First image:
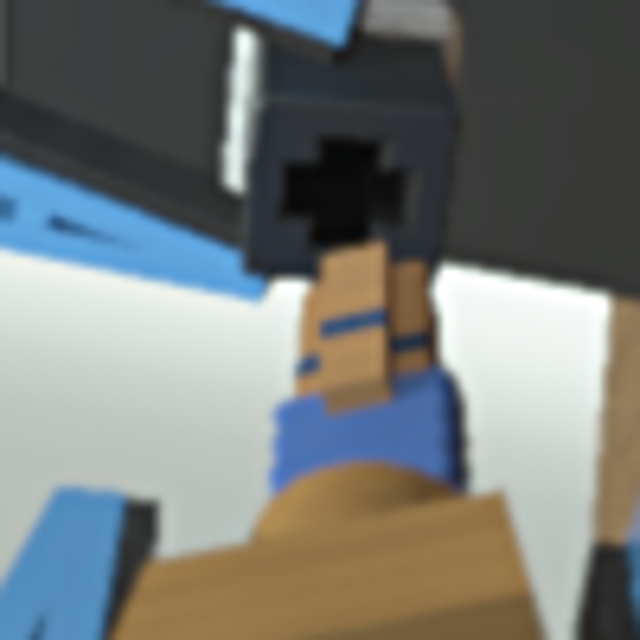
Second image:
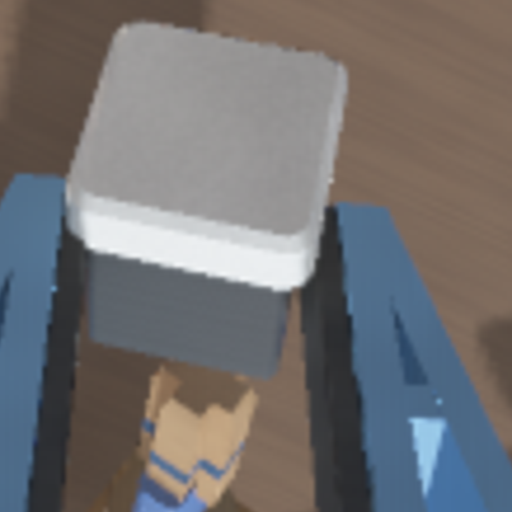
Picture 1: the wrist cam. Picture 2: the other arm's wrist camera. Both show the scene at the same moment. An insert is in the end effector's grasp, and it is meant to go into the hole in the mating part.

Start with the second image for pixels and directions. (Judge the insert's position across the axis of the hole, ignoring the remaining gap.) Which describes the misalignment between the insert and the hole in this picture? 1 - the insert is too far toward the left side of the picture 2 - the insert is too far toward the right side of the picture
2

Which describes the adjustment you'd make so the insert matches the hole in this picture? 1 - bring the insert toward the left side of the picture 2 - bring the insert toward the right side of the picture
1

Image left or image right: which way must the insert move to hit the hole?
Image left

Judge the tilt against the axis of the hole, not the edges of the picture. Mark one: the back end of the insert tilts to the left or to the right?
left

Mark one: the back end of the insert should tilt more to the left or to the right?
right

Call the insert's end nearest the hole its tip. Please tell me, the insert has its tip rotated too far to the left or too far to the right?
Too far to the right.

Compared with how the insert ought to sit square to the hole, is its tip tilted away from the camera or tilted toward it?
Away from the camera

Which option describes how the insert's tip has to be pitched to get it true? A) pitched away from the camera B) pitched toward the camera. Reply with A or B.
B
